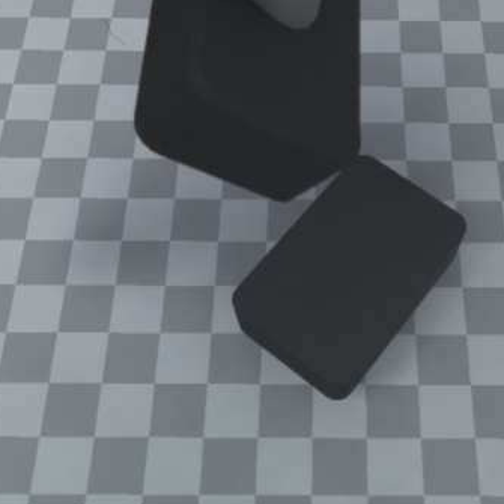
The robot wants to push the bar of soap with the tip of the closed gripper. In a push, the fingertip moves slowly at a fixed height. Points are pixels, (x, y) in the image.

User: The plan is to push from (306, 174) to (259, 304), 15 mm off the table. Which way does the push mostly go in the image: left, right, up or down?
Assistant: down

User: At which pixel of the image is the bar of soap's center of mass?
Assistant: (350, 273)

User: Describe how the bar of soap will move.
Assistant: It slides, and turns counterclockwise by about 15° (seen from above).
